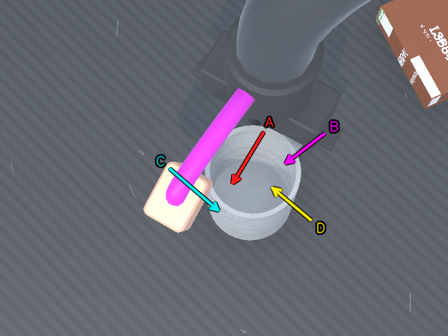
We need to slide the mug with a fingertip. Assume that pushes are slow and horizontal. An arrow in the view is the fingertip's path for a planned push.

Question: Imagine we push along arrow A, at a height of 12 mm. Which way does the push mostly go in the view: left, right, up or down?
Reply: down

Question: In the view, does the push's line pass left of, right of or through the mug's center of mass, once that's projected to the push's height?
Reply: Left of it

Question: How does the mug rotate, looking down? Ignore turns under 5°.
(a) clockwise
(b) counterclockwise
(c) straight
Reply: b
